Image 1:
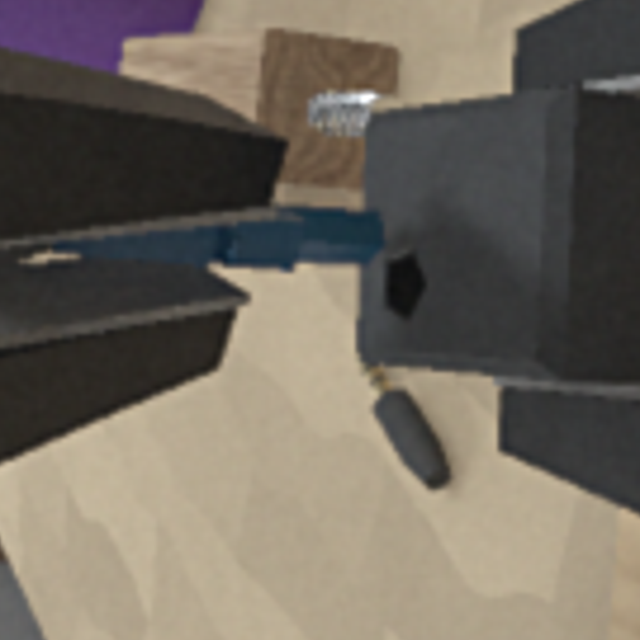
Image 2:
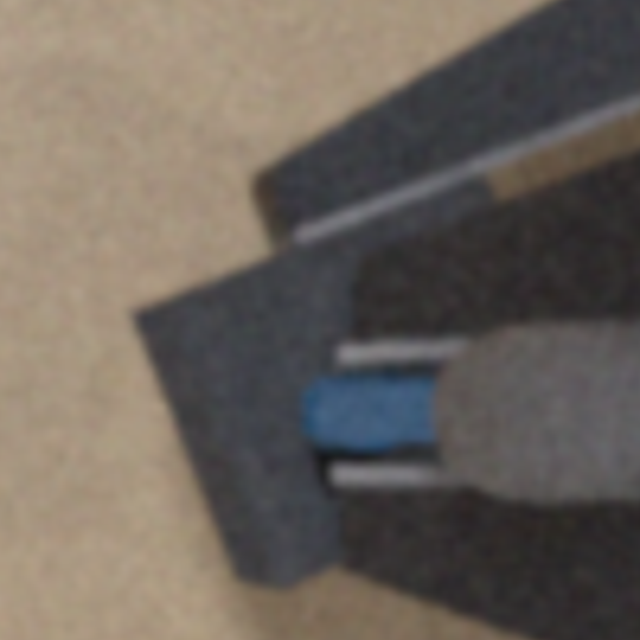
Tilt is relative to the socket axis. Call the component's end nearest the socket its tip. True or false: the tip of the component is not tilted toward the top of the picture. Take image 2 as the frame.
False
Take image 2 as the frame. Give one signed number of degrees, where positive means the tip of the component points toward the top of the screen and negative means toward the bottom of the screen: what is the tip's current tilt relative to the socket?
2
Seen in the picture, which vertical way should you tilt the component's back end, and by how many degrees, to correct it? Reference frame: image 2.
Up, 2°
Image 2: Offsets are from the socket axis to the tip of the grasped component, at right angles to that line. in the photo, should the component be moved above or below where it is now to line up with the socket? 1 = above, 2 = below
2
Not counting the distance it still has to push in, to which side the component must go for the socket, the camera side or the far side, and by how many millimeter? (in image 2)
To the far side, 2.5 mm.
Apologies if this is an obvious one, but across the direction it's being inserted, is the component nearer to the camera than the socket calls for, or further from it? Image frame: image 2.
nearer
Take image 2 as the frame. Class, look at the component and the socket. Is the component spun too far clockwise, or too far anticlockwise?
clockwise
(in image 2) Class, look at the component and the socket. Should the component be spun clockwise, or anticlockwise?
anticlockwise
